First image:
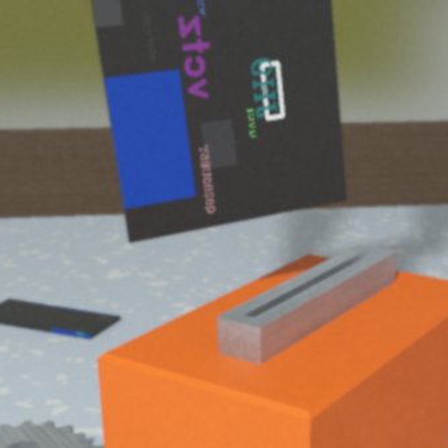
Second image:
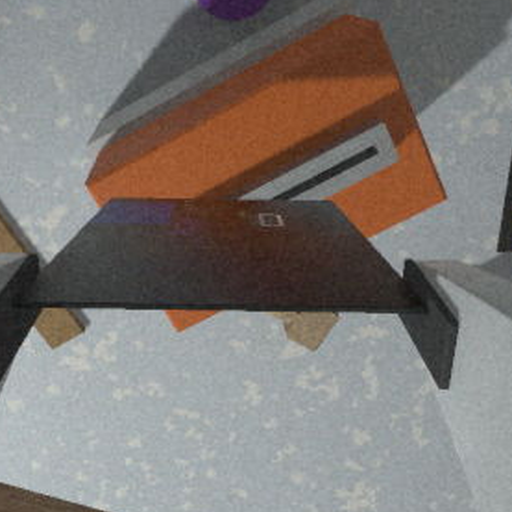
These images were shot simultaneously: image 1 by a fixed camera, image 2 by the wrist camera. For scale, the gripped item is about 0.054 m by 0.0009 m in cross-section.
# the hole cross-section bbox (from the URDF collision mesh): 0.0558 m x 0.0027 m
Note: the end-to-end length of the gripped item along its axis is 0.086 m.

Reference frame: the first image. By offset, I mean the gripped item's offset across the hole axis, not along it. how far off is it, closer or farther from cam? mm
closer, 4.6 mm
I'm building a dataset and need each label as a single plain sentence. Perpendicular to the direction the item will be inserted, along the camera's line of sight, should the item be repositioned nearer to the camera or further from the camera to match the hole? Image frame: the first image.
It should be repositioned further from the camera.
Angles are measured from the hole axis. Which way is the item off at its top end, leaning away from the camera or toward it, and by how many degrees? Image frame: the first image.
Away from the camera, 5°
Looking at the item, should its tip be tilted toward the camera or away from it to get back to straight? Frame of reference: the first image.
away
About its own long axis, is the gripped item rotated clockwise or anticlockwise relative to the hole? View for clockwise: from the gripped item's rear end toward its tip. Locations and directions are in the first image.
Clockwise
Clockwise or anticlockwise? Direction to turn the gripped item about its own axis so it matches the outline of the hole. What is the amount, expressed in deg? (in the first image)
29 deg anticlockwise
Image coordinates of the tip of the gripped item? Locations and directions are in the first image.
(243, 220)
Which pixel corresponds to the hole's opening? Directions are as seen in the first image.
(315, 280)
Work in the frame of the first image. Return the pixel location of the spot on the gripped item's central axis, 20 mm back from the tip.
(232, 128)
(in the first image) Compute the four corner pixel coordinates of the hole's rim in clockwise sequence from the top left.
(243, 315), (365, 250), (375, 252), (254, 317)
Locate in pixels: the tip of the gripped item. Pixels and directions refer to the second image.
(221, 200)
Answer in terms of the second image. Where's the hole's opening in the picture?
(280, 198)
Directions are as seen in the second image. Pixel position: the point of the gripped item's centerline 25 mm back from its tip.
(221, 219)
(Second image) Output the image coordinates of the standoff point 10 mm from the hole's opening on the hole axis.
(285, 210)
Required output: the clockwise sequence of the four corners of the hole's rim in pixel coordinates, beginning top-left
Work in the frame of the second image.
(187, 242), (374, 144), (378, 153), (192, 250)
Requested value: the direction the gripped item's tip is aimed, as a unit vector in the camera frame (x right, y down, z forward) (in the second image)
[0.01, -0.31, 0.95]
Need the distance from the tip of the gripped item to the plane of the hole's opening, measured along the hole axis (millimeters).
15.4
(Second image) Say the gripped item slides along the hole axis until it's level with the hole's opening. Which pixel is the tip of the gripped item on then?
(218, 183)
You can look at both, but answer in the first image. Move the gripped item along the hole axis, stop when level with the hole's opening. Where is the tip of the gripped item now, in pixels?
(244, 286)
